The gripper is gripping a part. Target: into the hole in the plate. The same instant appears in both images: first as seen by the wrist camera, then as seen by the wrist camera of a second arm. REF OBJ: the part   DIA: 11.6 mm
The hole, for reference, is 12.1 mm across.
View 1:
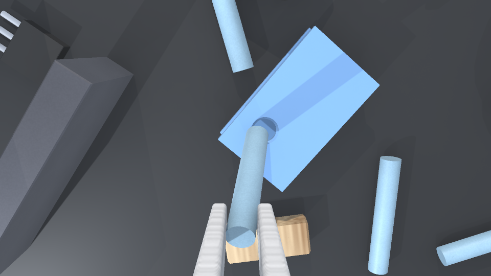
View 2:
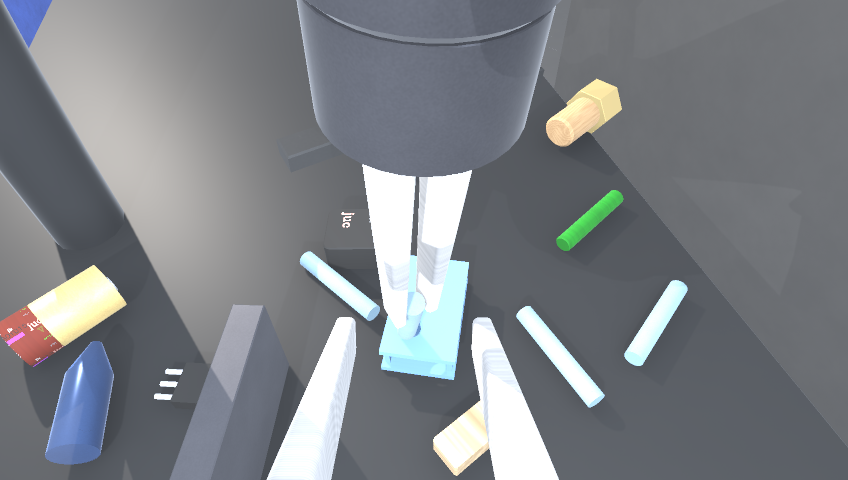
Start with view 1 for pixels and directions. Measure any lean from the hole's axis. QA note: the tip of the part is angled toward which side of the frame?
Right
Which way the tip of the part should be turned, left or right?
It should be turned to the left.
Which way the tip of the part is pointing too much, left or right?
It points too much to the right.
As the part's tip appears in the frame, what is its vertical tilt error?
Tip tilted up
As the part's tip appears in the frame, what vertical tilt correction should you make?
Tip tilted down
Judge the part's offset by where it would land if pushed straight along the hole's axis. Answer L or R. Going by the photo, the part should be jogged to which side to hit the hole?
R
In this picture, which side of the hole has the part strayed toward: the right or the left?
It has strayed toward the left.
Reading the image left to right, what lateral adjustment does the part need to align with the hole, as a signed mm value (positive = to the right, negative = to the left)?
+4.0 mm
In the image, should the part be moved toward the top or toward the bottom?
Top
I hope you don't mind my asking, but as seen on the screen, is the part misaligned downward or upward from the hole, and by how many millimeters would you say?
Downward, 1.8 mm
